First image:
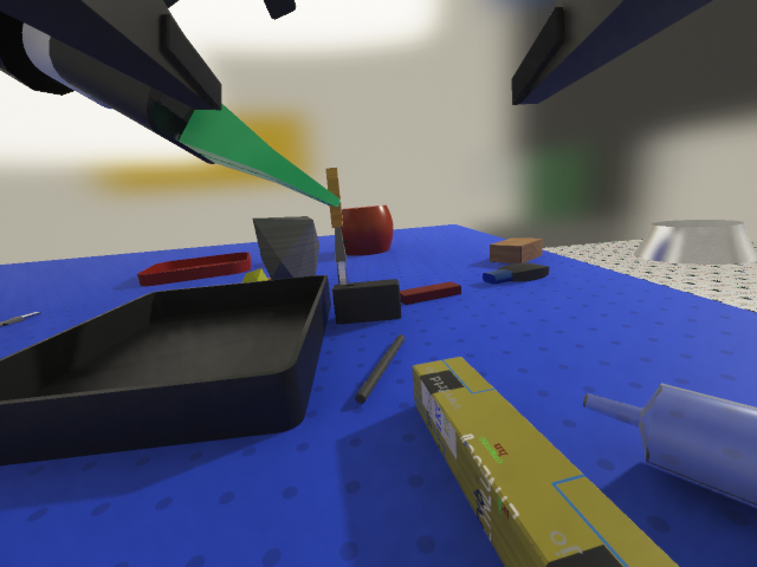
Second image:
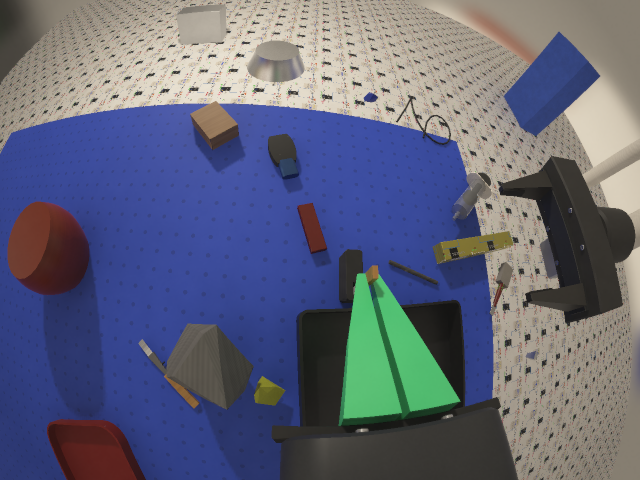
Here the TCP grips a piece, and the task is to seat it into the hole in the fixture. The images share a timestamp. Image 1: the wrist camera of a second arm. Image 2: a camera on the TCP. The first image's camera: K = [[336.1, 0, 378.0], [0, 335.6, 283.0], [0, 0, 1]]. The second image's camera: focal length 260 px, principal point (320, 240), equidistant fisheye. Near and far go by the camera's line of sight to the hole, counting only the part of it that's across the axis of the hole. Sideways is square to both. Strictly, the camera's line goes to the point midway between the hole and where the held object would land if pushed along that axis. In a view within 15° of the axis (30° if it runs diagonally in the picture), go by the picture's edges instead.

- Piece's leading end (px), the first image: (343, 284)
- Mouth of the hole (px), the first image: (350, 285)
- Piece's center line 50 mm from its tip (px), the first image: (335, 209)
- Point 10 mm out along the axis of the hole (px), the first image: (348, 270)
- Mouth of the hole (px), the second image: (354, 286)
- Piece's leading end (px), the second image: (355, 291)
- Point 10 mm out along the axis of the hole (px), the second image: (358, 284)
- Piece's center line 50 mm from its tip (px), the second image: (366, 280)
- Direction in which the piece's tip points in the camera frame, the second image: [-0.02, 0.33, 0.94]
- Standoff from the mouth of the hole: 0.8 mm
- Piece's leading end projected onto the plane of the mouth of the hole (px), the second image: (354, 291)
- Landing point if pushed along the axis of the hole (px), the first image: (343, 285)
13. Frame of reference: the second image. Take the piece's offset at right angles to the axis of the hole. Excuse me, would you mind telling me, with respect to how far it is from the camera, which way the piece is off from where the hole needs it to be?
Too near the camera
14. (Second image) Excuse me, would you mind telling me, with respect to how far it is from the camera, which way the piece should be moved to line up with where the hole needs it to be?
Farther from the camera
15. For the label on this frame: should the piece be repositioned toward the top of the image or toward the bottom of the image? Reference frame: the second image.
Top
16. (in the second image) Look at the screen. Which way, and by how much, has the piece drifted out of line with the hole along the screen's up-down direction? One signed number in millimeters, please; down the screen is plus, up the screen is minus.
+3.8 mm
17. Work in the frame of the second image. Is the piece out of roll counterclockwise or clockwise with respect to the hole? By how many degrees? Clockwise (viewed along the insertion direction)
Unclear from this view: somewhere between 25° clockwise and 8° counterclockwise. I'd look again from closer, or from another side.
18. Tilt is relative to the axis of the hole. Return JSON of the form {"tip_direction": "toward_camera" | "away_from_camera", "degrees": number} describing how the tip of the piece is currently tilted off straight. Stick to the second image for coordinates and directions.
{"tip_direction": "away_from_camera", "degrees": 8}
